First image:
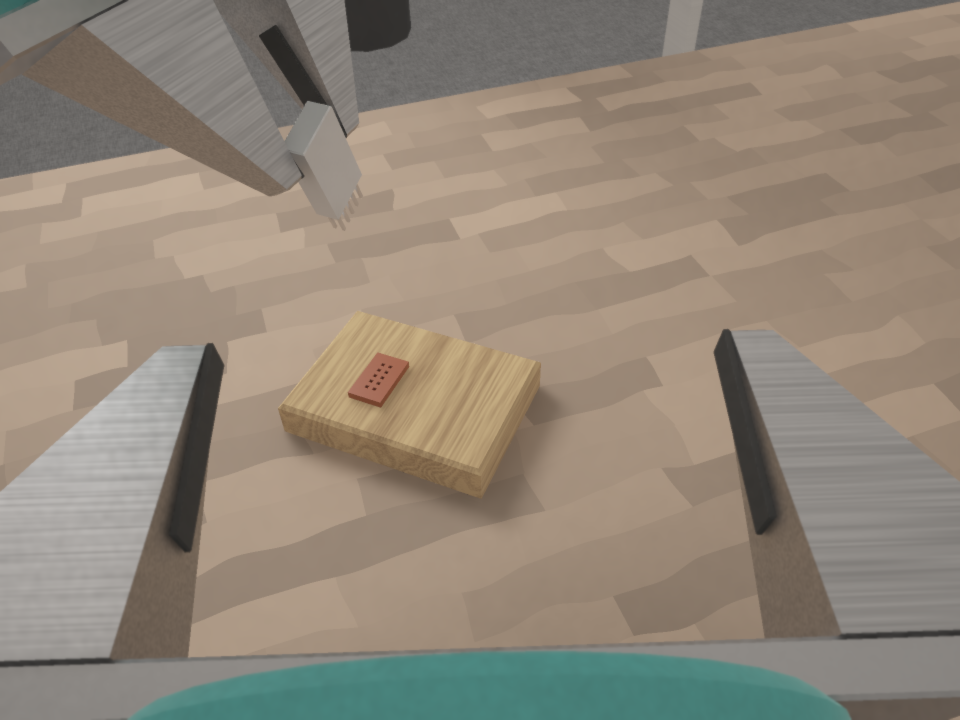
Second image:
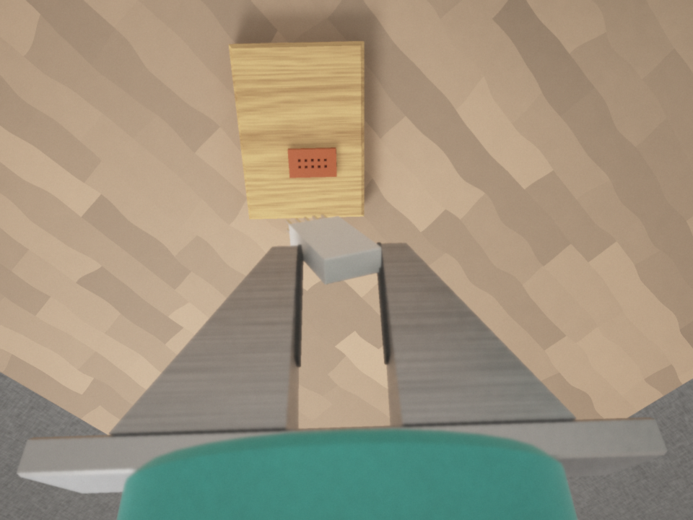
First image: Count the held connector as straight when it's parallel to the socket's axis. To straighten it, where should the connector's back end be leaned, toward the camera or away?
It should be leaned away from the camera.
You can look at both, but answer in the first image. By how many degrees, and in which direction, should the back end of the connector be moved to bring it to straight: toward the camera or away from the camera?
20°, away from the camera
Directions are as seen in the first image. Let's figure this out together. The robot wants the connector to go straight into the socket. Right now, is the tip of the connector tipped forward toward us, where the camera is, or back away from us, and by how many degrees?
Back away from us, 20 degrees.
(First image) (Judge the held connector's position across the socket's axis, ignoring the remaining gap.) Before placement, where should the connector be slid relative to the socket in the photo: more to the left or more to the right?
It should be slid more to the right.
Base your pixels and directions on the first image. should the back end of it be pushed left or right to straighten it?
right
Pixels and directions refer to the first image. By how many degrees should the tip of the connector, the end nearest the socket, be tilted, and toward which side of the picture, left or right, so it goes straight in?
11° to the left
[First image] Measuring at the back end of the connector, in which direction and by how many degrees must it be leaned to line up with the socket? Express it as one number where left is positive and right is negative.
-11°
